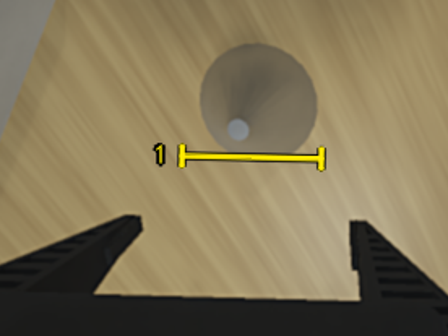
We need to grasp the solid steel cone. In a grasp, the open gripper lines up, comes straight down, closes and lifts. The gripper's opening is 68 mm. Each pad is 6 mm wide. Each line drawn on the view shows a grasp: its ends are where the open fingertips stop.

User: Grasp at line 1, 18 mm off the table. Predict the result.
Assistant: A finger catches its edge, and pushes it aside.
